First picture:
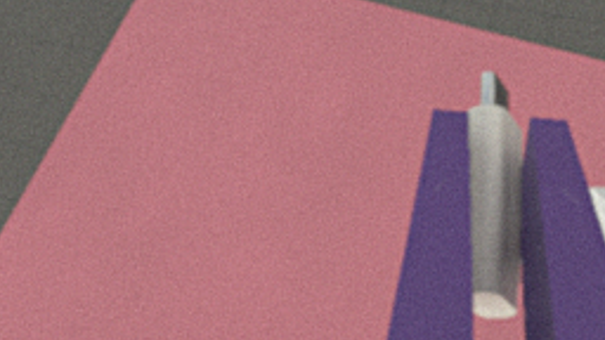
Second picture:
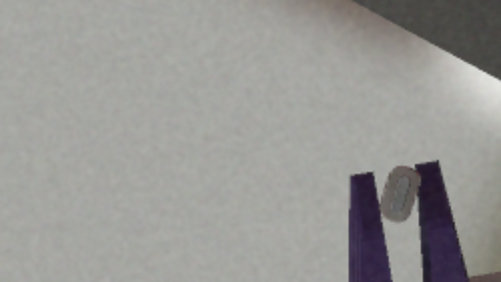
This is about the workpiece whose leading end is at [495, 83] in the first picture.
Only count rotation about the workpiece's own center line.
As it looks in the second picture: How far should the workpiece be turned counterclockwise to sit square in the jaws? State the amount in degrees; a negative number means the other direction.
+26
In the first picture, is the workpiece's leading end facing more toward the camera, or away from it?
Away
